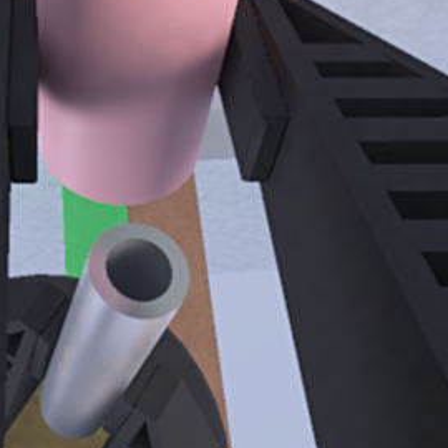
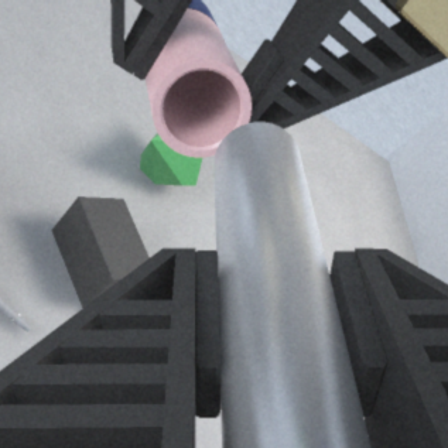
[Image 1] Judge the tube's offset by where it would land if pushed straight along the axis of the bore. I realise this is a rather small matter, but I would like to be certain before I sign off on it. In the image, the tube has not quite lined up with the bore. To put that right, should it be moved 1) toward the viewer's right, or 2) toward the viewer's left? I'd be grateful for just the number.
2
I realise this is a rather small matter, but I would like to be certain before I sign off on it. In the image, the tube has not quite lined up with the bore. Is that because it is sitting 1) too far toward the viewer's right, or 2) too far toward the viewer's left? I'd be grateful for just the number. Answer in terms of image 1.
1
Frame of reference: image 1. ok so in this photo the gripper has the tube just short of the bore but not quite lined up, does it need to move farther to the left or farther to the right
farther to the left
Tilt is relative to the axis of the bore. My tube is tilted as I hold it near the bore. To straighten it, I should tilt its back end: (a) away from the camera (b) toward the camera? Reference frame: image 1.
b
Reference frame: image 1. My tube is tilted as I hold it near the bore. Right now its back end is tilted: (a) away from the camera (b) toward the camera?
a
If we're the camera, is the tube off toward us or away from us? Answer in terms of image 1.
toward us
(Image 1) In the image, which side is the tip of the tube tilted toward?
Right
